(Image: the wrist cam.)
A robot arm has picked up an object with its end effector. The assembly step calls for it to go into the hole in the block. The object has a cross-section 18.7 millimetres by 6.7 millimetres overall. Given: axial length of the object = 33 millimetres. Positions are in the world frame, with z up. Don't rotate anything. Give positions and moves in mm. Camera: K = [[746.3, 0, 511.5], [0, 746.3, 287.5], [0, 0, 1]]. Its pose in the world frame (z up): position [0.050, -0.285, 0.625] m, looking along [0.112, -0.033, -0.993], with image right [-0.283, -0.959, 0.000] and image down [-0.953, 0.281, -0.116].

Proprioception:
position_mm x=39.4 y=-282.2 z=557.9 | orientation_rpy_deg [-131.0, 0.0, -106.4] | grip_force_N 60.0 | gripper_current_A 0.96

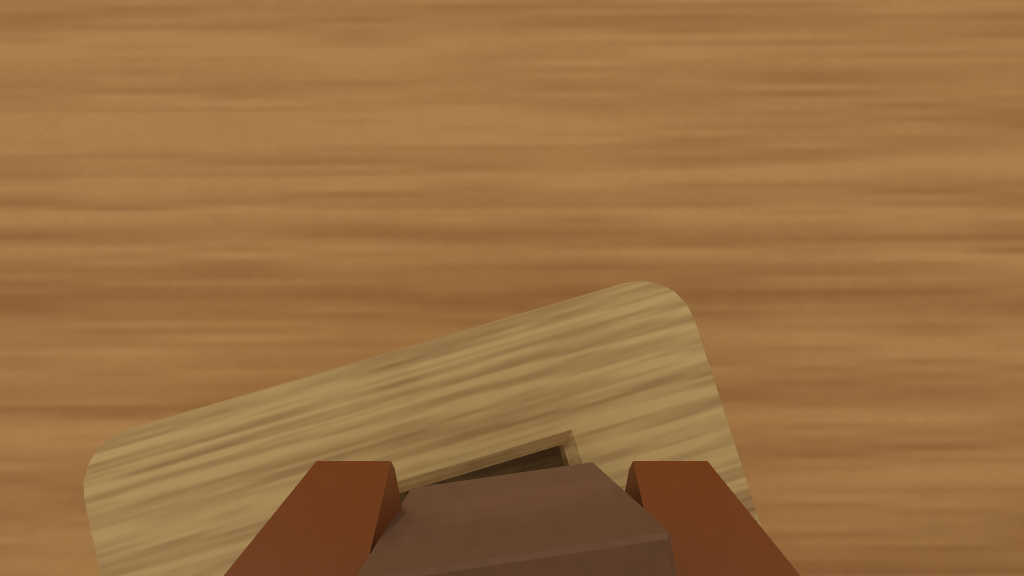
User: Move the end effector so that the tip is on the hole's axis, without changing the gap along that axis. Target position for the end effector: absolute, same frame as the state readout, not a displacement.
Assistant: x=39.3 y=-279.6 z=557.9
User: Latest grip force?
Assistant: 60.0 N
